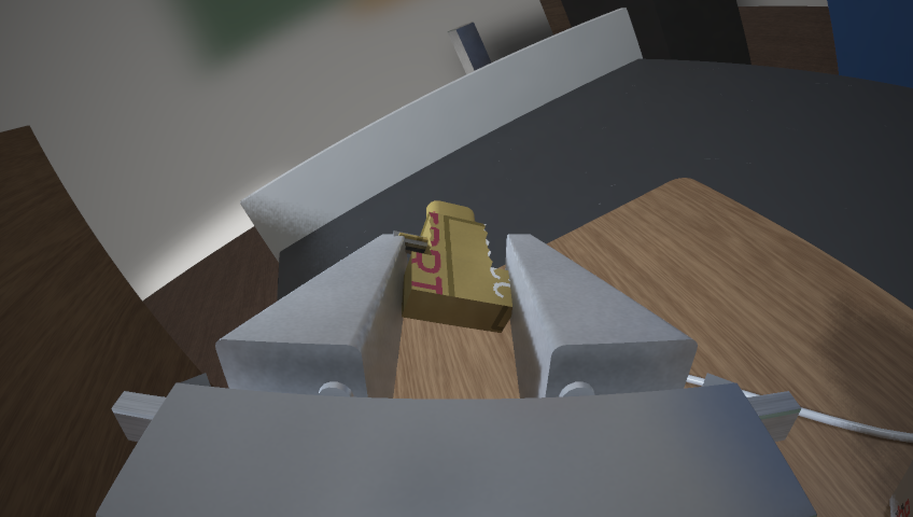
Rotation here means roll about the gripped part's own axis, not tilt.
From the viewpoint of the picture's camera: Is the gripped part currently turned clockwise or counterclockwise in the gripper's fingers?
clockwise
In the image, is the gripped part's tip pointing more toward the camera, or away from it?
away
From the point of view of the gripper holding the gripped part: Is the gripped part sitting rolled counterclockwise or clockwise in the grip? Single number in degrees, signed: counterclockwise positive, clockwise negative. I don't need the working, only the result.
-18
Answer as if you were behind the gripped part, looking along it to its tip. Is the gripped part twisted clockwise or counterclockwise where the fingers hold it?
clockwise
